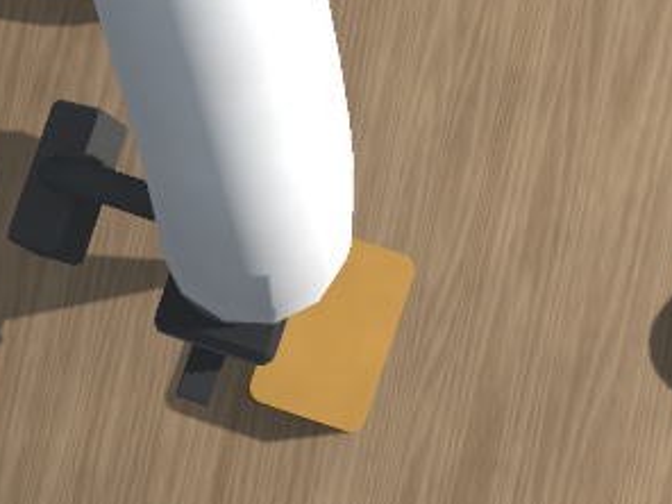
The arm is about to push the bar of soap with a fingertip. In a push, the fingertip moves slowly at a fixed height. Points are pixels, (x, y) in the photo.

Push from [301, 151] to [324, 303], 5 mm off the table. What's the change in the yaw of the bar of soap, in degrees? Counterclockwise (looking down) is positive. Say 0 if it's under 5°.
0
